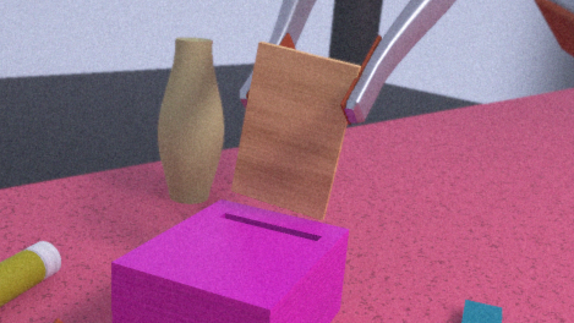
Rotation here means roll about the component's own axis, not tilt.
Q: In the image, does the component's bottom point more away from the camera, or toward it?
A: Away
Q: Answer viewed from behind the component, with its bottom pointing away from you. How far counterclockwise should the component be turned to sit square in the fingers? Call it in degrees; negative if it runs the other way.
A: -15
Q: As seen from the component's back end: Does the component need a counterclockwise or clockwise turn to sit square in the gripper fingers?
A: Clockwise
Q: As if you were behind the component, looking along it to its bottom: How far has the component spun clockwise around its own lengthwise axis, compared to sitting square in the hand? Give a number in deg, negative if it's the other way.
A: -15
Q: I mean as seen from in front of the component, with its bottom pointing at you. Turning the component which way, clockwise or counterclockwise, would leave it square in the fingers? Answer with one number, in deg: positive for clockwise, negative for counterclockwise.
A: -15
